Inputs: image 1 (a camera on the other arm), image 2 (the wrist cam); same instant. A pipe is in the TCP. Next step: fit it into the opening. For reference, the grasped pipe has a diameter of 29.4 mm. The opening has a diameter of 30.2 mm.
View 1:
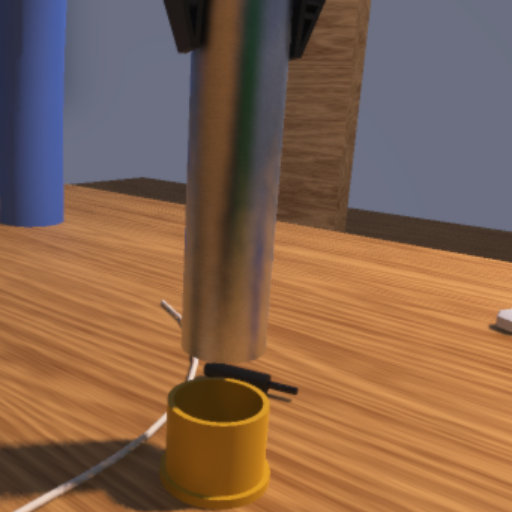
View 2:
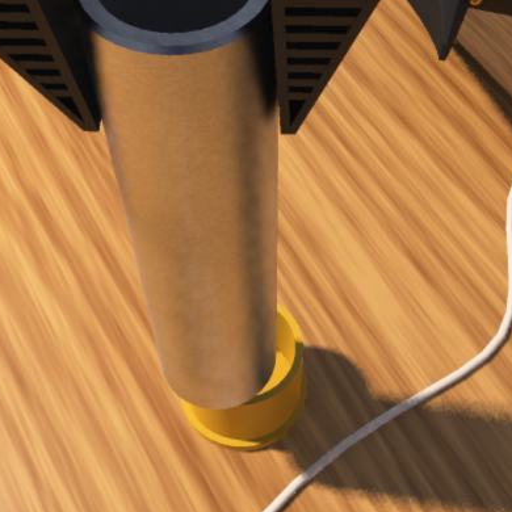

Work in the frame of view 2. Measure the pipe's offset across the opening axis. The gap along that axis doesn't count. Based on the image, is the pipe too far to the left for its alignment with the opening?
Yes
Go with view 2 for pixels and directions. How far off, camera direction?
9 mm too close to the camera.
